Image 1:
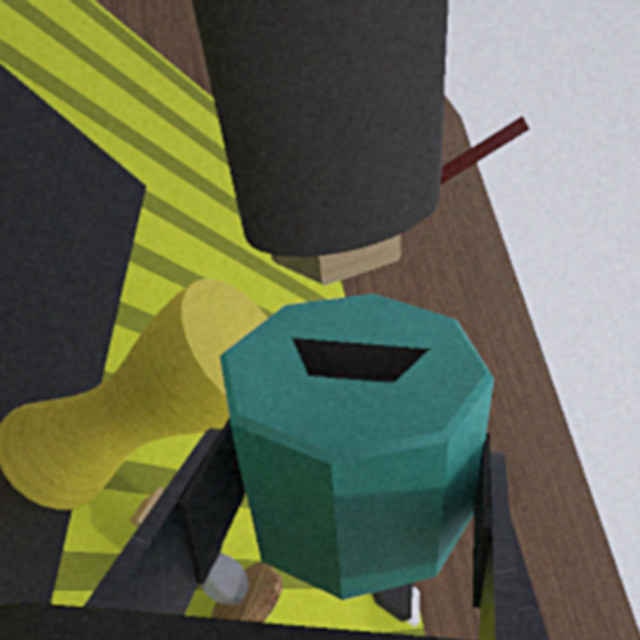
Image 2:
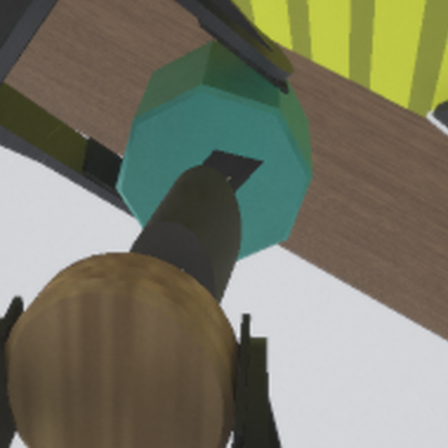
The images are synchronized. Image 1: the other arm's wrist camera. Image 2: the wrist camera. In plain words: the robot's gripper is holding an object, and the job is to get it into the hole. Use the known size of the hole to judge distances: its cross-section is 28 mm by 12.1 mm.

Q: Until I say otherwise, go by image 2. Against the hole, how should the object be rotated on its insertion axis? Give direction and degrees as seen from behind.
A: Clockwise 36°
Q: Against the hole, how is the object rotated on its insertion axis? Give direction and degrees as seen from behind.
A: Anticlockwise 36°
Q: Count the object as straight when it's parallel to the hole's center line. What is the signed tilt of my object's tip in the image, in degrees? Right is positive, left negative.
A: 7°
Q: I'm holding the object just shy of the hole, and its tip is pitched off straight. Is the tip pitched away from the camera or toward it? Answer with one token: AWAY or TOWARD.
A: AWAY
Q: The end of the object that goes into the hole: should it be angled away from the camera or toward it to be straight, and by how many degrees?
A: Toward the camera, 5°
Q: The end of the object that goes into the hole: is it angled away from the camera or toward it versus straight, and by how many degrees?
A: Away from the camera, 5°
